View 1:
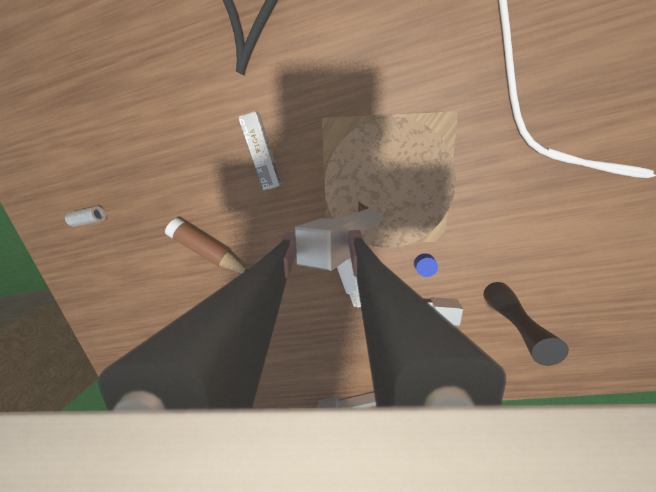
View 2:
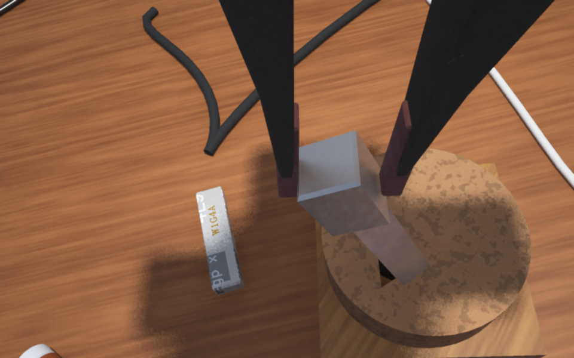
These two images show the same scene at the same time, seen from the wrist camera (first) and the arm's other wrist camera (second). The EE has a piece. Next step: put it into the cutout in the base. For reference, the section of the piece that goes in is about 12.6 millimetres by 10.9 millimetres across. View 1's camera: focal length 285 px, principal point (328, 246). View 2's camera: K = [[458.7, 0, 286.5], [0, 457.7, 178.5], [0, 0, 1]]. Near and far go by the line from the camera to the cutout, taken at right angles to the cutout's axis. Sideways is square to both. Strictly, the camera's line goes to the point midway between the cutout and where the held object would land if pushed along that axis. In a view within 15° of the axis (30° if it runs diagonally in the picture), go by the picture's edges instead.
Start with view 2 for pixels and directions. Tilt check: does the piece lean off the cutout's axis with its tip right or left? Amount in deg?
right, 20 degrees
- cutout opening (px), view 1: (364, 211)
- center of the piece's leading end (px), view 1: (375, 217)
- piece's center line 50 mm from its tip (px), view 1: (342, 233)
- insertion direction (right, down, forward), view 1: [0.13, -0.32, 0.94]
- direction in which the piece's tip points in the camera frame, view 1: [0.47, -0.25, 0.85]
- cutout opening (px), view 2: (389, 270)
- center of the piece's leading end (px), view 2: (410, 268)
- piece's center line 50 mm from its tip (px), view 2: (365, 213)
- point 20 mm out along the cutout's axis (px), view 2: (392, 253)
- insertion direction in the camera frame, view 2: [0.13, 0.49, 0.86]
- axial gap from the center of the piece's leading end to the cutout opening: 8 mm
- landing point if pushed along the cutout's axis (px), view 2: (408, 275)
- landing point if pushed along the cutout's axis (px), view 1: (375, 214)
